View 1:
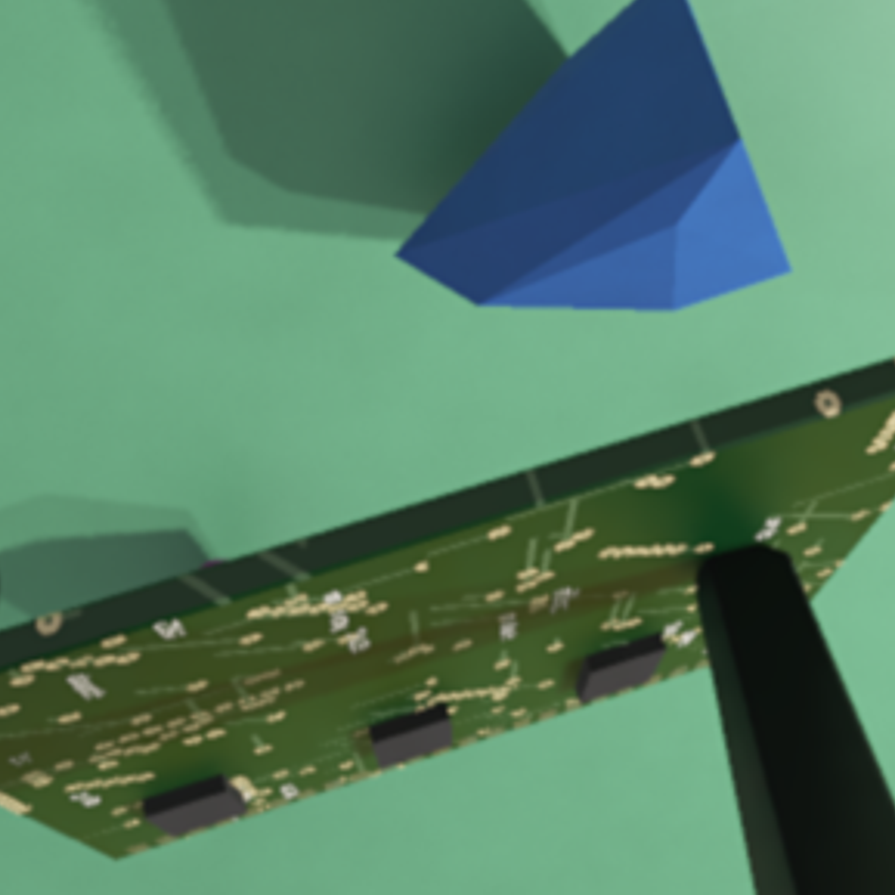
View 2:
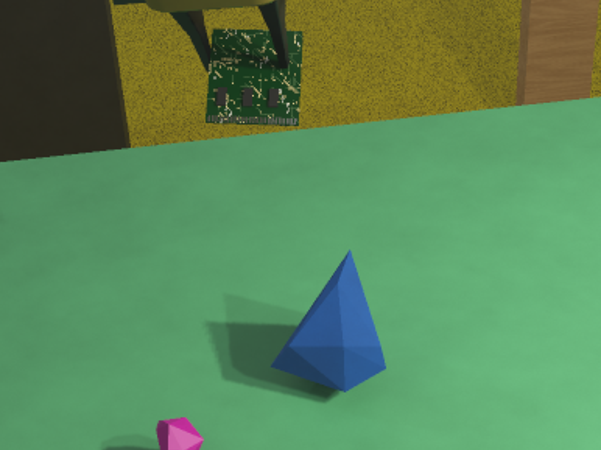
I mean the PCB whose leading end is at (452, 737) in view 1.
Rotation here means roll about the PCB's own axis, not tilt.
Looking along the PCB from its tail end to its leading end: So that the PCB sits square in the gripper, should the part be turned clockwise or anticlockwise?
clockwise
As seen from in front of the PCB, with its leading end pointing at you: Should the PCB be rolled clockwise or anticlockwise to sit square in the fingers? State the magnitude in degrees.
anticlockwise, 15 degrees
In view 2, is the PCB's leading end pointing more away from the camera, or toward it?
toward
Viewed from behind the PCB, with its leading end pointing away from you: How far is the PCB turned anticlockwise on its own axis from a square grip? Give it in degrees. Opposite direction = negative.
15
